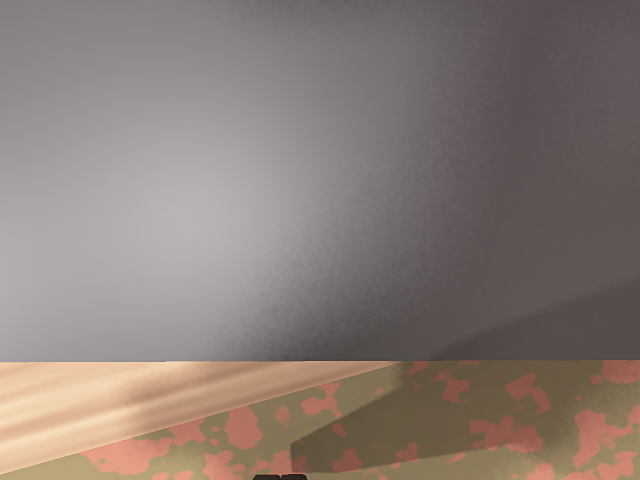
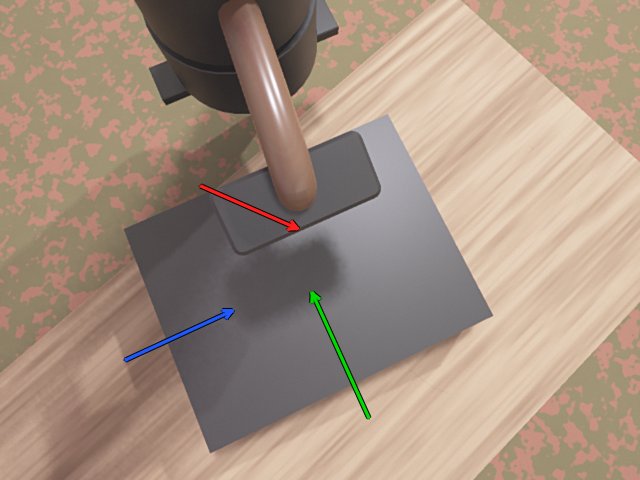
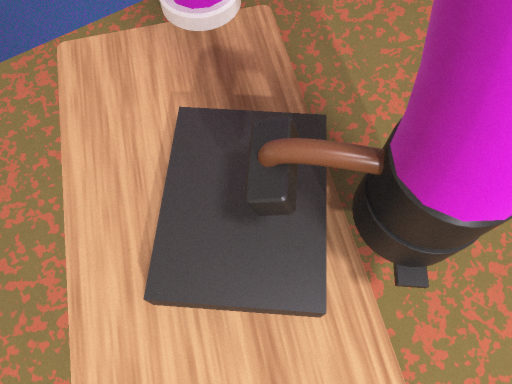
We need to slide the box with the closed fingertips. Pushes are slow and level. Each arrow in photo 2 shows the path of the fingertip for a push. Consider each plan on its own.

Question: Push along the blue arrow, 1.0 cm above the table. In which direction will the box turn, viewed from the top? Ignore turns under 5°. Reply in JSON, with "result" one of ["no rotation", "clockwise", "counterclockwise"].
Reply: {"result": "no rotation"}

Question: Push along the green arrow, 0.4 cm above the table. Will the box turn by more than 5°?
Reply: No
